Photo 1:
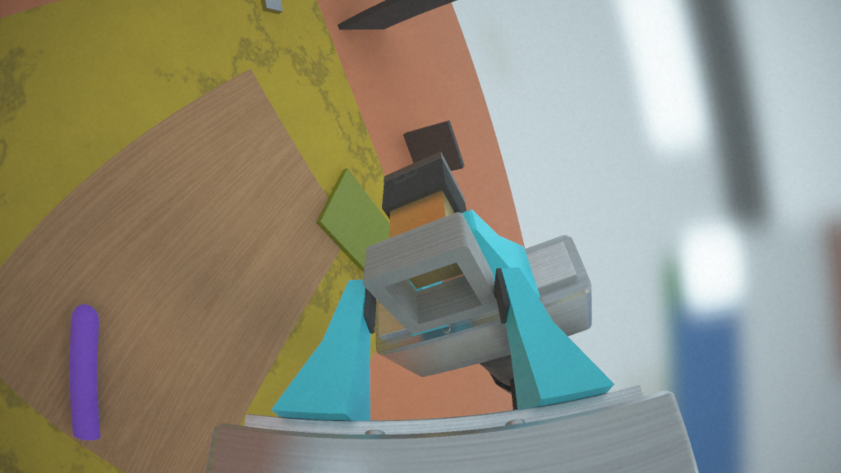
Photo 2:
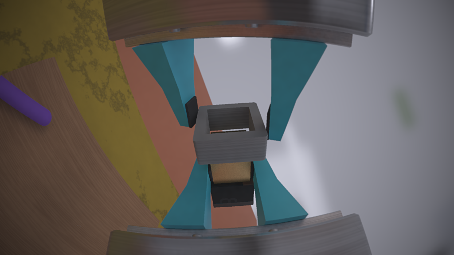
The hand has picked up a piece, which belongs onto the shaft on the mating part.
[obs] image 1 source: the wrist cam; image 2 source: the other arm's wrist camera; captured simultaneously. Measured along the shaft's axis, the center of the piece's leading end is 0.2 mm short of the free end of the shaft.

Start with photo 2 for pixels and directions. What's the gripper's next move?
It's lined up and straight, so push it straight on.
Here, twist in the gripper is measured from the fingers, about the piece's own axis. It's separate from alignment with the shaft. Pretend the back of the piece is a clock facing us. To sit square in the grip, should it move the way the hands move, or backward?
It should move the way the hands move, 21°.
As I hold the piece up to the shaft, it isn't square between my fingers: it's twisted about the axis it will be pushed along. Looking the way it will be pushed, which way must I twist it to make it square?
Clockwise
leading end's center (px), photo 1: (432,262)
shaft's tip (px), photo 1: (430,262)
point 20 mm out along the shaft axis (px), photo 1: (433,304)
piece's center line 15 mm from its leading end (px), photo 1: (435,292)
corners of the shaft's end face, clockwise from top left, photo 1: (388,253), (447,231), (470,271), (416,289)
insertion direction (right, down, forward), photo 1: [-0.03, -0.68, 0.73]
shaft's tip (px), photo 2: (229,142)
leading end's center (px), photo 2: (230,141)
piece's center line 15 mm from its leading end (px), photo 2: (229,121)
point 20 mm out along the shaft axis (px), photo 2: (227,114)
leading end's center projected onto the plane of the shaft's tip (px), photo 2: (230,141)
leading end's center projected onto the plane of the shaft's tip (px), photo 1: (432,262)
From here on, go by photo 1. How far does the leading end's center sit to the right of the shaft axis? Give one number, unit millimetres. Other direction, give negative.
0.7
